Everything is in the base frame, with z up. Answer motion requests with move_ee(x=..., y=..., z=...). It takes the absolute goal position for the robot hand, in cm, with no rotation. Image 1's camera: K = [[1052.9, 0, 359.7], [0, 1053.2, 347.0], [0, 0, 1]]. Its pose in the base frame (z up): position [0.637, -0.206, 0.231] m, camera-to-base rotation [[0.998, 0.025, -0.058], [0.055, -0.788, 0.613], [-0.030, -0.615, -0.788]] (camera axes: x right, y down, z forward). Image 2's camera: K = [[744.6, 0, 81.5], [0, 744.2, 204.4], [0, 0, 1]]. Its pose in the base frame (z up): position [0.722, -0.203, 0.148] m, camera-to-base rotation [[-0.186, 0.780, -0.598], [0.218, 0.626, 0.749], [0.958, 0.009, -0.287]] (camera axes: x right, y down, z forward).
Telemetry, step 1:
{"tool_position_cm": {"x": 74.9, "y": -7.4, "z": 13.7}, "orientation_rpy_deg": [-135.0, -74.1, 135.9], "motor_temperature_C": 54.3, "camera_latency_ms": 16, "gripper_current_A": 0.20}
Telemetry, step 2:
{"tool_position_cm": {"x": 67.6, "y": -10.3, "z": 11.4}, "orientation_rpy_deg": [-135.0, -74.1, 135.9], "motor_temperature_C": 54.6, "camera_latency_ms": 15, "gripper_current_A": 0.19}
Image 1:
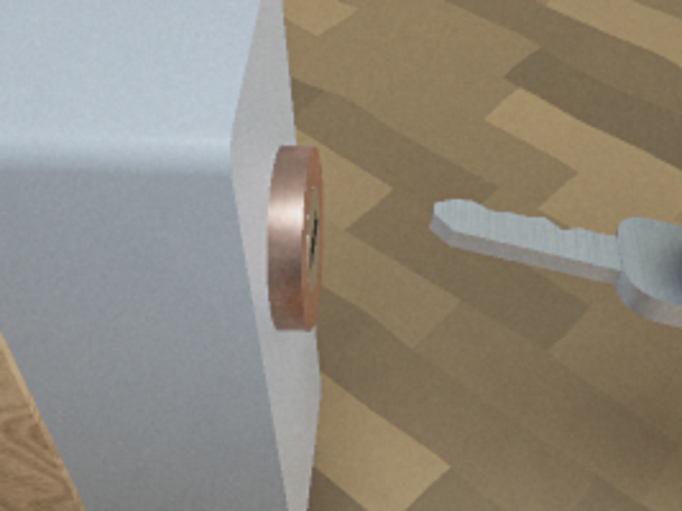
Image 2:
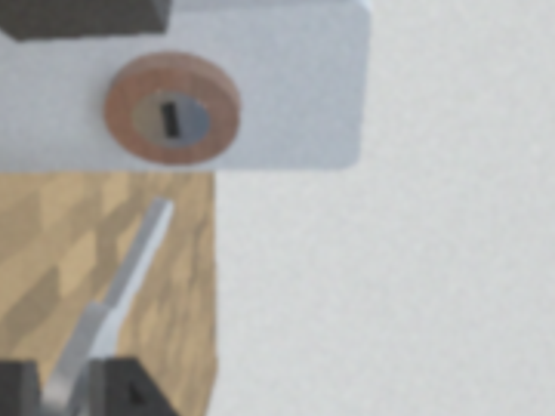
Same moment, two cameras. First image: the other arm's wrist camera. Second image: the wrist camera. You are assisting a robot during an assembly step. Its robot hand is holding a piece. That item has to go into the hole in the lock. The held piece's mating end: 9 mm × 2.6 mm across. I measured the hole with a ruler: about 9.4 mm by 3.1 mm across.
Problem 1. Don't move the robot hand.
move_ee(x=67.6, y=-10.3, z=11.4)

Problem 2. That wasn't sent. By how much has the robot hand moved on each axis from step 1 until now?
{"x": -7.3, "y": -2.9, "z": -2.3}

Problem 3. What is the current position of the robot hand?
{"x": 67.6, "y": -10.3, "z": 11.4}
